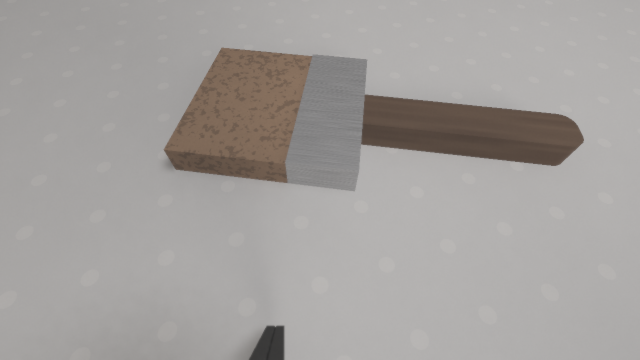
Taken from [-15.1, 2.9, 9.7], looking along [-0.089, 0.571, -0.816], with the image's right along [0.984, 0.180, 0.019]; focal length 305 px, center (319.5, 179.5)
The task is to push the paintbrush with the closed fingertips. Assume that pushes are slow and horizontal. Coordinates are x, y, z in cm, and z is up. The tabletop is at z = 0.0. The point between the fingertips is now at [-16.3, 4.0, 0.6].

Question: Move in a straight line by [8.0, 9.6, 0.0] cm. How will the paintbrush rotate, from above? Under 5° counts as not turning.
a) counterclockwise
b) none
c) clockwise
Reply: a
